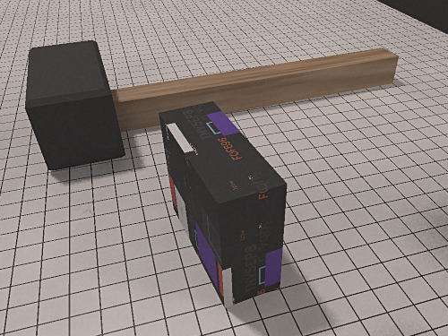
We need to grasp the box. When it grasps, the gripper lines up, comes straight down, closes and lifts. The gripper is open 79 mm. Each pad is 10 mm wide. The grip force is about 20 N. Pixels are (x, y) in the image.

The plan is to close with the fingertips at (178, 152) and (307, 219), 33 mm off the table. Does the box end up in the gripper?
No
